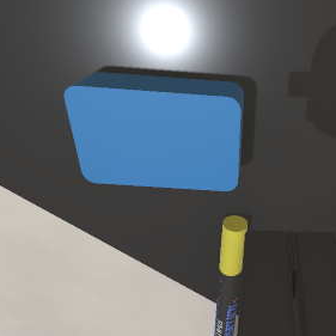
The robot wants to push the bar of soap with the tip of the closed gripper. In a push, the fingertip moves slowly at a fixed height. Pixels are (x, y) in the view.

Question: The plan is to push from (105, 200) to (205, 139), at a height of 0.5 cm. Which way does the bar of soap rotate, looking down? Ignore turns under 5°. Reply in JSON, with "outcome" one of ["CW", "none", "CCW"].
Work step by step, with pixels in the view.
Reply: In the view, it goes mostly right.
The center of mass is at (163, 133). Projected to the push's height, it's at (167, 127).
The push's line passes below the center of mass.
Pushing right, below the center of mass, turns it counterclockwise.
Answer: {"outcome": "CCW"}
